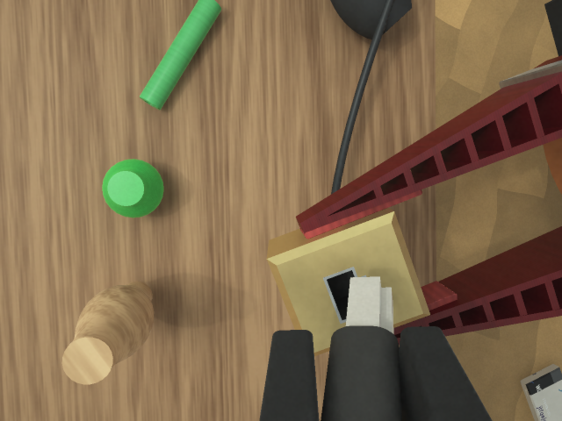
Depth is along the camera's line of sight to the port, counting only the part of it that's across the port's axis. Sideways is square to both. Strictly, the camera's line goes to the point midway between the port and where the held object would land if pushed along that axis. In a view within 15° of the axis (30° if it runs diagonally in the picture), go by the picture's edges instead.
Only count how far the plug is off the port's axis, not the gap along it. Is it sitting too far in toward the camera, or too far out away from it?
Too far in toward the camera

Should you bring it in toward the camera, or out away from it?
Out away from it

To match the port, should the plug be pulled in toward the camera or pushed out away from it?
Pushed out

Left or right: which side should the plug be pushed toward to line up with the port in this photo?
left

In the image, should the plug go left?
Yes

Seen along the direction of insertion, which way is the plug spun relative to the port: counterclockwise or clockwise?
It's spun clockwise.

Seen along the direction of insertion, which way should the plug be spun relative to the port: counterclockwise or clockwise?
It should be spun counterclockwise.

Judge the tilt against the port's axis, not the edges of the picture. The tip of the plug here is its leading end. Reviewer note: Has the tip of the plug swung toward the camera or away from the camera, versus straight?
The tip has swung 18° toward the camera.

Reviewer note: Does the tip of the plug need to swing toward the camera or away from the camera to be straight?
The tip needs to swing 18° away from the camera.

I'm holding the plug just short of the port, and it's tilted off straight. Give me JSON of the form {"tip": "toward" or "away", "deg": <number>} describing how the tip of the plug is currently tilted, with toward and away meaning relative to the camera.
{"tip": "toward", "deg": 18}

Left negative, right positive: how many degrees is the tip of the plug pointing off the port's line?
22°

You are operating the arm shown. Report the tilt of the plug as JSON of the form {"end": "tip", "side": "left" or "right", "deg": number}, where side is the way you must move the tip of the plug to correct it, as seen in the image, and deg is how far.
{"end": "tip", "side": "left", "deg": 22}
